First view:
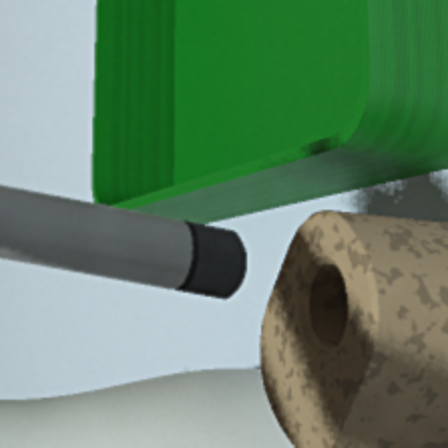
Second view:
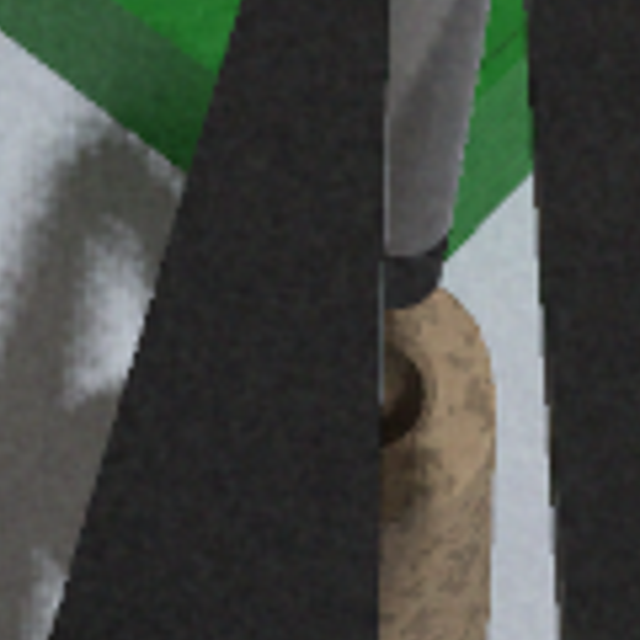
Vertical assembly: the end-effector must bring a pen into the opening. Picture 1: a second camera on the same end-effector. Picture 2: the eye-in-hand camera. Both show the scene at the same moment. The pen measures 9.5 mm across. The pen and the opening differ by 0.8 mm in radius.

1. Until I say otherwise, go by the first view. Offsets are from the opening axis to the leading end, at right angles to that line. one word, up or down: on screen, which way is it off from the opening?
up
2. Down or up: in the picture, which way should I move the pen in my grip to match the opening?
down
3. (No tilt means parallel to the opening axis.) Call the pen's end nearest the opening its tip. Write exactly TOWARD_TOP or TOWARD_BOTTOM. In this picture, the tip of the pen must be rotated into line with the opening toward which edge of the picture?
TOWARD_TOP
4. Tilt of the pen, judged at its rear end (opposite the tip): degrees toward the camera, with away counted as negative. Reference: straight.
4°
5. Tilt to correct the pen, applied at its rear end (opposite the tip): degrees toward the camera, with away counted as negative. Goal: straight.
-4°
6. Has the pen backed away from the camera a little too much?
Yes
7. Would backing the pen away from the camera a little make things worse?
Yes
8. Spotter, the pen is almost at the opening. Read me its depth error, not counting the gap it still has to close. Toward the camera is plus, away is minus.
-1 mm
